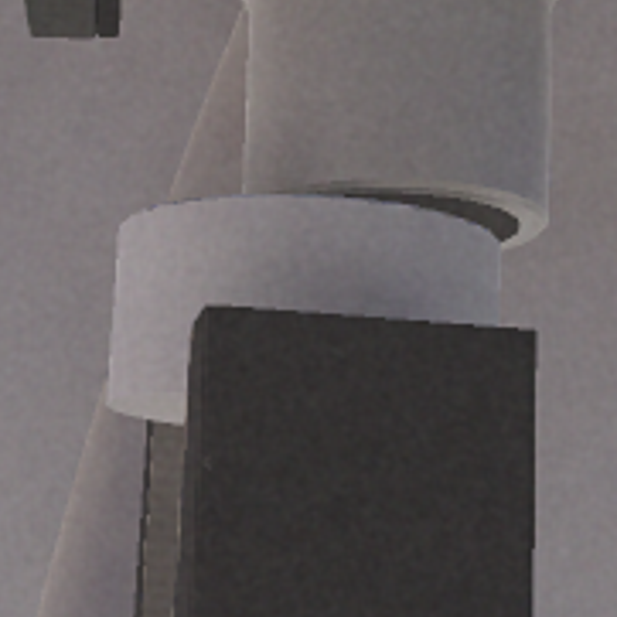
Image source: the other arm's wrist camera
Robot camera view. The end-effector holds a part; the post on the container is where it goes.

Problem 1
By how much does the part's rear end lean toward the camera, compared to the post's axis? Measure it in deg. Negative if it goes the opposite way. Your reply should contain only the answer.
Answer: -1

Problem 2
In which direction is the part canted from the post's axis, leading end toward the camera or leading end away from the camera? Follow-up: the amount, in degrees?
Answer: toward, 1°

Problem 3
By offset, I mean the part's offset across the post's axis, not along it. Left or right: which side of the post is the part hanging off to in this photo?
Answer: left

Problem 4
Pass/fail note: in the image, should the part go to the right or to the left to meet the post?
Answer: To the right
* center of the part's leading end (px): [307, 240]
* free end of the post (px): [393, 227]
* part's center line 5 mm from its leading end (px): [304, 296]
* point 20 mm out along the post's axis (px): [387, 454]
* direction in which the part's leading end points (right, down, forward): [0.06, -0.99, 0.15]
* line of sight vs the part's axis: 77°
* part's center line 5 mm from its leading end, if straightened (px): [305, 296]
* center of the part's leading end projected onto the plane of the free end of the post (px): [308, 222]
